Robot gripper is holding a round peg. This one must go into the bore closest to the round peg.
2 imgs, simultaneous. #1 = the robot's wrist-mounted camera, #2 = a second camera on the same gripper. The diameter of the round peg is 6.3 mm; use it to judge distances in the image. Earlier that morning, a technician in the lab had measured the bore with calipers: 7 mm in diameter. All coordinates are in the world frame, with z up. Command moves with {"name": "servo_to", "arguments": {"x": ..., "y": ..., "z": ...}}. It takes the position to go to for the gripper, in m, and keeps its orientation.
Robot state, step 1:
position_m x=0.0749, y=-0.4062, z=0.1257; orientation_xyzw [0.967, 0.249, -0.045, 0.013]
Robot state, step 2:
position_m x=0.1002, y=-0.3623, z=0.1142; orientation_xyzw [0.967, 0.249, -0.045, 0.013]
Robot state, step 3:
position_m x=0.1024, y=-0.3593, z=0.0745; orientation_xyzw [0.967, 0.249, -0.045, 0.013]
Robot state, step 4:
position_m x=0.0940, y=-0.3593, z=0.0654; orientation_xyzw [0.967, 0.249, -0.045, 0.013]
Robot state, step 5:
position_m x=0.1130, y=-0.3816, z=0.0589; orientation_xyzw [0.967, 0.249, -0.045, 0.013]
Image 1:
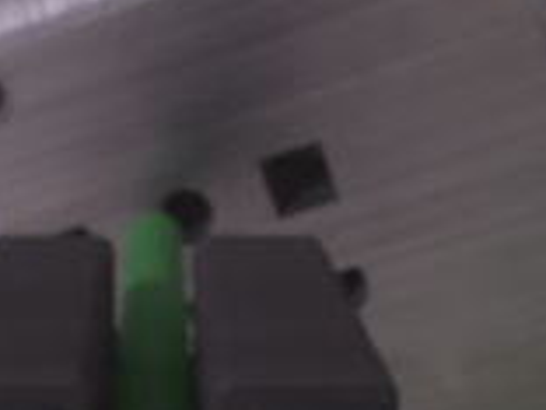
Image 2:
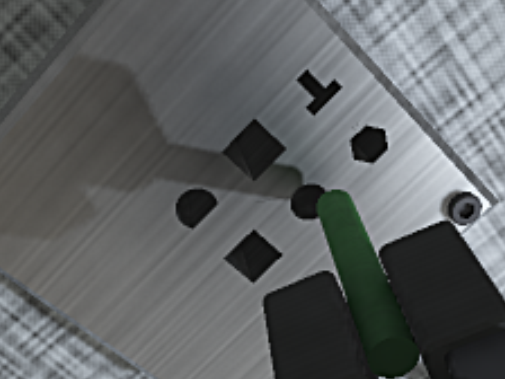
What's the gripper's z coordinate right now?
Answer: 0.0589 m
